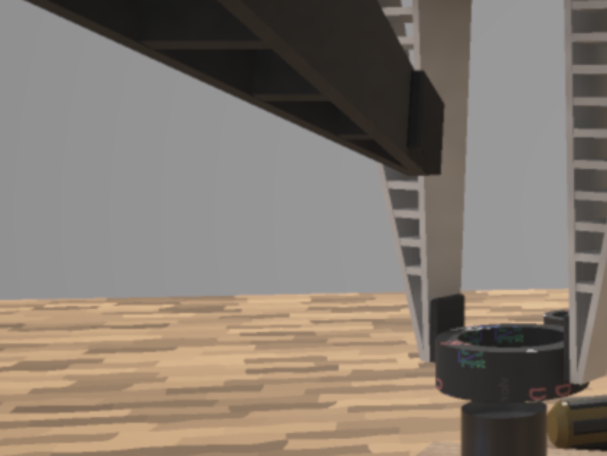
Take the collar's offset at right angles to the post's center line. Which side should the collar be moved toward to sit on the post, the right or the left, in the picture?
left
